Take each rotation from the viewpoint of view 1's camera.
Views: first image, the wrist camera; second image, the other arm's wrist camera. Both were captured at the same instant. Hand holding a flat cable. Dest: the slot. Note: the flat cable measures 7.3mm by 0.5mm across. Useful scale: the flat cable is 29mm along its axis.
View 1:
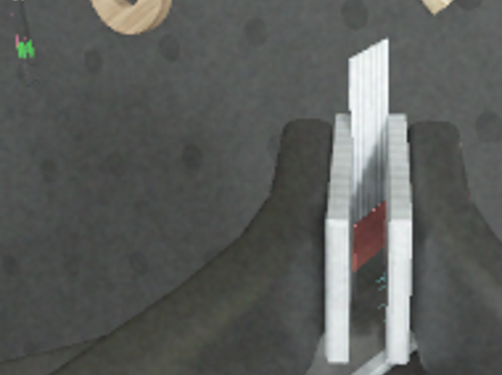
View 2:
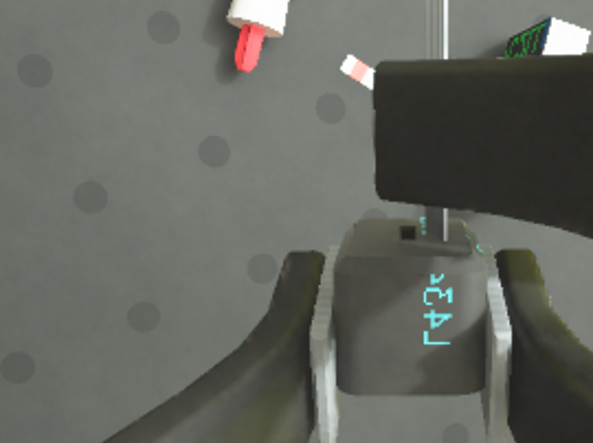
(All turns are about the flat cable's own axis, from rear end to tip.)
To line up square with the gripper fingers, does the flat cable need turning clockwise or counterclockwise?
Counterclockwise
